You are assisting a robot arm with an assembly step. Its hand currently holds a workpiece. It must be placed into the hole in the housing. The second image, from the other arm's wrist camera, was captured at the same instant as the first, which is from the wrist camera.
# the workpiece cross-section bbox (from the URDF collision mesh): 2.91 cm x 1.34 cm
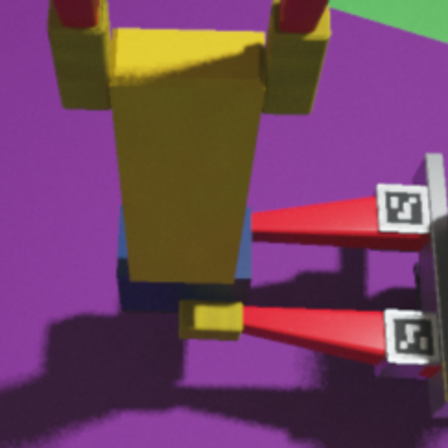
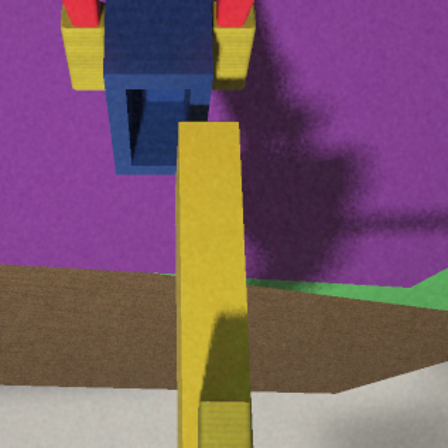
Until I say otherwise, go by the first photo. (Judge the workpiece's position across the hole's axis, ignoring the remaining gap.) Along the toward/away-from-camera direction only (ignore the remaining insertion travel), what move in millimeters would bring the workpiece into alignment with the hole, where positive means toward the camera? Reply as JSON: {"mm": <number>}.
{"mm": -11.4}
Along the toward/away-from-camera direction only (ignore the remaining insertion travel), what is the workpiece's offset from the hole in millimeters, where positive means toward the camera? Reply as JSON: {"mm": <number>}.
{"mm": 11.4}
